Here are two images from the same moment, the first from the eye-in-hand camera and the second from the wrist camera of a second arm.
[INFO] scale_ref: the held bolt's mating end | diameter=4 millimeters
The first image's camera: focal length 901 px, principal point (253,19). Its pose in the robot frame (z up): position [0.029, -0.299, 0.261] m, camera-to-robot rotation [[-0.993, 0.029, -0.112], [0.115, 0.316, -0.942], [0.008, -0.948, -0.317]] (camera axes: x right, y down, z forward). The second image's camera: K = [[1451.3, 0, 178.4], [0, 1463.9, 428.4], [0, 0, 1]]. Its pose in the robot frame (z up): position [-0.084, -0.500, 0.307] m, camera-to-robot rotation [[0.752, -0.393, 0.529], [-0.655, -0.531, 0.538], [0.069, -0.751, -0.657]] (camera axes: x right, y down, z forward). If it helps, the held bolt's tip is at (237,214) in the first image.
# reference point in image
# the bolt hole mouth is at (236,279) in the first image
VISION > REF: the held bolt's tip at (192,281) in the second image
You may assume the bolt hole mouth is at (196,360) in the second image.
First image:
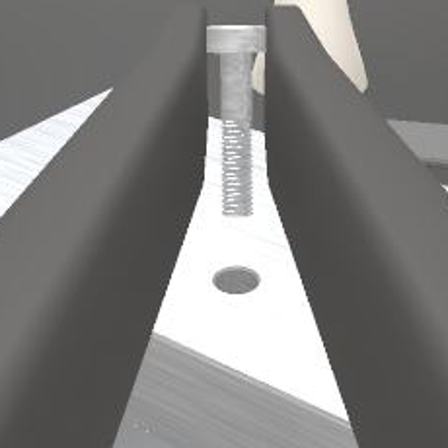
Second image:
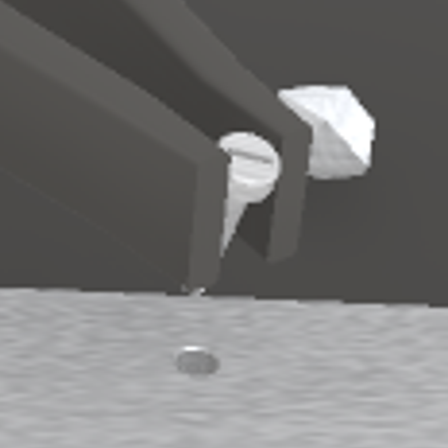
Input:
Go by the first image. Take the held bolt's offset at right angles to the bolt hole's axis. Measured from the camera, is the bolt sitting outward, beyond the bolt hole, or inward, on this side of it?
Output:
Inward

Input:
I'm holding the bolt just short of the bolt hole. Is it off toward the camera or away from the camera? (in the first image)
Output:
It's off toward the camera.

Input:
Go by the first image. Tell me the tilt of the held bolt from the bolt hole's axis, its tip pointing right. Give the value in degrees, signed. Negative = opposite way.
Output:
0

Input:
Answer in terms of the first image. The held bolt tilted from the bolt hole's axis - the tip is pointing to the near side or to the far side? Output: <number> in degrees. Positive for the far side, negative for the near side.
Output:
-20

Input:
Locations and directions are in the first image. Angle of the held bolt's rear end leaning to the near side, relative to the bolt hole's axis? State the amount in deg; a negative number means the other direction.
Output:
-20
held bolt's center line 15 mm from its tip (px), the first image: (236,91)
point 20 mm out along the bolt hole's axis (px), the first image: (236,138)
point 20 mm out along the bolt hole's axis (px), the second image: (209,228)
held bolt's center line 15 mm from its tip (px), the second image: (228,203)
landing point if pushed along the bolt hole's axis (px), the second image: (185,351)
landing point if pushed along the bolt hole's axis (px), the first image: (237,290)
